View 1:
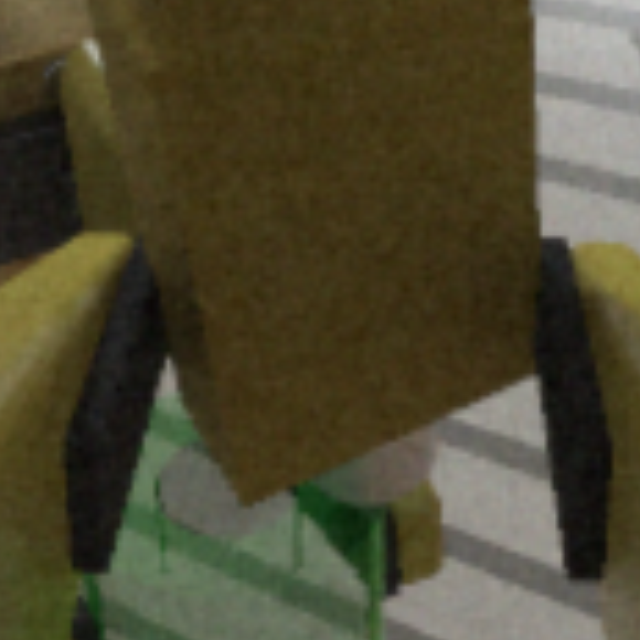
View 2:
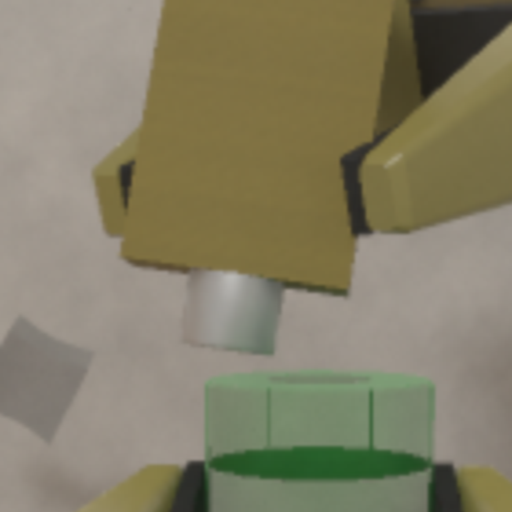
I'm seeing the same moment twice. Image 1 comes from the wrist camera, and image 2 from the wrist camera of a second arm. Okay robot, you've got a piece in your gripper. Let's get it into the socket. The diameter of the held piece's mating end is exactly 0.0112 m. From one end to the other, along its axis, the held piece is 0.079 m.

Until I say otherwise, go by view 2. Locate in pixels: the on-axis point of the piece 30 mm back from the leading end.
x=266, y=95
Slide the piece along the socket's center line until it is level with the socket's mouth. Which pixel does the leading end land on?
x=226, y=375
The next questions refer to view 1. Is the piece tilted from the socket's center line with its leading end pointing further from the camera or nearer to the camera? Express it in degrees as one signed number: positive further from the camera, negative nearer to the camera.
9
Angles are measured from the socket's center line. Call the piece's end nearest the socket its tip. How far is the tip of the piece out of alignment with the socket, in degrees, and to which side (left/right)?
5 degrees, right
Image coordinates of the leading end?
x=370, y=451
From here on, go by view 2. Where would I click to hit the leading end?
x=226, y=349
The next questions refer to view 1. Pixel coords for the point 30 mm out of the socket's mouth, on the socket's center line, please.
x=210, y=192
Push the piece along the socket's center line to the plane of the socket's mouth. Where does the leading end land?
x=369, y=478
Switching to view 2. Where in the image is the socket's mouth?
x=319, y=379
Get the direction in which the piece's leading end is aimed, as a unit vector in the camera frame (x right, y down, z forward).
[-0.15, 0.99, 0.05]
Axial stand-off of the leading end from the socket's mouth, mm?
3.0 mm
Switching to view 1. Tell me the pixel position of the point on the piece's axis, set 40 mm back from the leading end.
x=322, y=92
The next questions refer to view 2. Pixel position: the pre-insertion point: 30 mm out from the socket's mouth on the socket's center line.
x=320, y=109
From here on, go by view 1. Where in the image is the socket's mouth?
x=227, y=485
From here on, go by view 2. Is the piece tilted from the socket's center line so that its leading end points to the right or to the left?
left
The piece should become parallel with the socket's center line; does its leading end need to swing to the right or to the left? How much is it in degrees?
right, 9 deg
